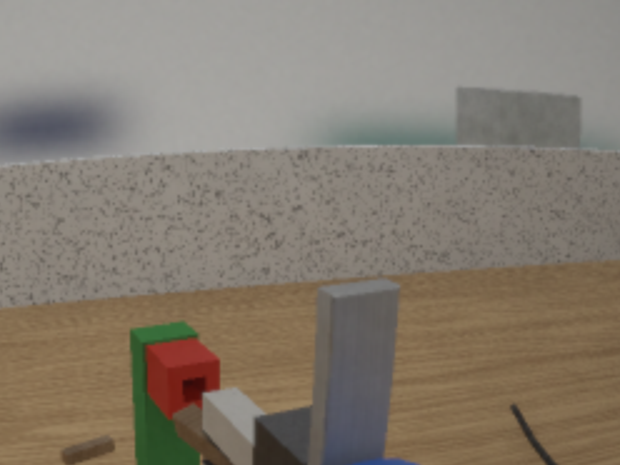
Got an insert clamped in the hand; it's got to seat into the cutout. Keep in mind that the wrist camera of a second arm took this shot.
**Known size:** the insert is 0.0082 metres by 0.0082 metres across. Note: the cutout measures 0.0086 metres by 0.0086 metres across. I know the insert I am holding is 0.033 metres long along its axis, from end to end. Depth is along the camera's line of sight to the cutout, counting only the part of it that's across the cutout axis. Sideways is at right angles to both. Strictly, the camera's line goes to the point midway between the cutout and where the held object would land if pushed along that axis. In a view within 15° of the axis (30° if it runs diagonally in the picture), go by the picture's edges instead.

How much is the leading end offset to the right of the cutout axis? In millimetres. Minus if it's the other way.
-9

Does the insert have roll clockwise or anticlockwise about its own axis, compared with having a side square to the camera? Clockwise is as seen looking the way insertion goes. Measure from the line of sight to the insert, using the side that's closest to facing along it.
Clockwise

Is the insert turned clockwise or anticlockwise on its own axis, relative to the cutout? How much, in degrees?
Can't tell exactly from this view: probably between 0 deg and 29 deg anticlockwise. A closer look or another angle would help.

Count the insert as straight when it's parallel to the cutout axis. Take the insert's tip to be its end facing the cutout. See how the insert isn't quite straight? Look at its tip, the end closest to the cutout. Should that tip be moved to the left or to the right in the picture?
Right

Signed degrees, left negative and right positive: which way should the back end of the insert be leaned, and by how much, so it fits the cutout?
-8°

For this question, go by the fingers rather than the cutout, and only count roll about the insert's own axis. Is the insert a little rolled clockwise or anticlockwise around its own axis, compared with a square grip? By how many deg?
Hard to tell from this view: somewhere between 11 deg clockwise and 18 deg anticlockwise. A closer look or another angle would help.

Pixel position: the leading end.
(185, 419)

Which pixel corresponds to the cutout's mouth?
(194, 389)

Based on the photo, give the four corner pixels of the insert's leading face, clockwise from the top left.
(171, 414), (193, 403), (198, 424), (177, 435)

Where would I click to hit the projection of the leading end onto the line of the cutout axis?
(212, 407)
